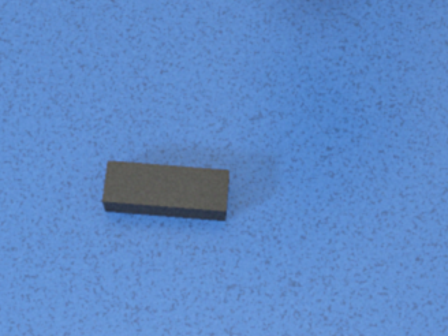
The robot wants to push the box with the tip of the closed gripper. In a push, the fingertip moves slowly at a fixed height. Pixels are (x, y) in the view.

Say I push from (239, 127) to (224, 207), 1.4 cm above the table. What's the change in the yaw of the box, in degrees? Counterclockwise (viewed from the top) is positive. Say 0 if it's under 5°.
-31
